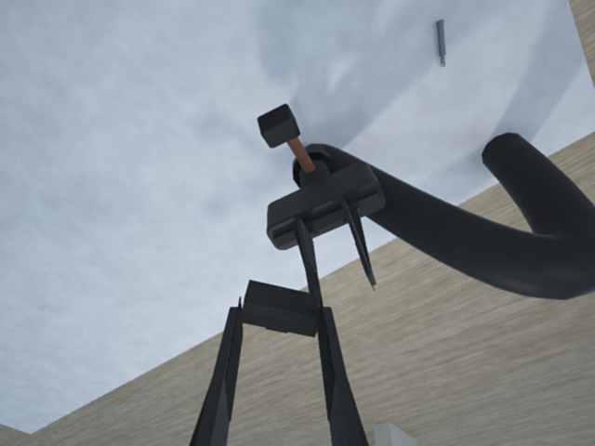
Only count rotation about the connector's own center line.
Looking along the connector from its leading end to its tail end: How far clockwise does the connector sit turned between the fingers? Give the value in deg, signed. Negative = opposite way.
-15.1
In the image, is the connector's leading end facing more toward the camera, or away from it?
Away
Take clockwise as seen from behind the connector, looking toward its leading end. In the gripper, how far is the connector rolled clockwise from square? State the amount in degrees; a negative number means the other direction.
15.1
